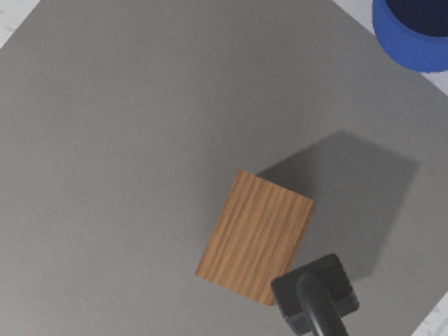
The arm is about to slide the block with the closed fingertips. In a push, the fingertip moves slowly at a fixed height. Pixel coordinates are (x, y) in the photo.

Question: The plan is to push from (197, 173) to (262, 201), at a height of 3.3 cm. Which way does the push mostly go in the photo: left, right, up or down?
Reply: right

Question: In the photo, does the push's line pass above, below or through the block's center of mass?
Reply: Above it

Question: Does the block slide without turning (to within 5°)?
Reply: No.
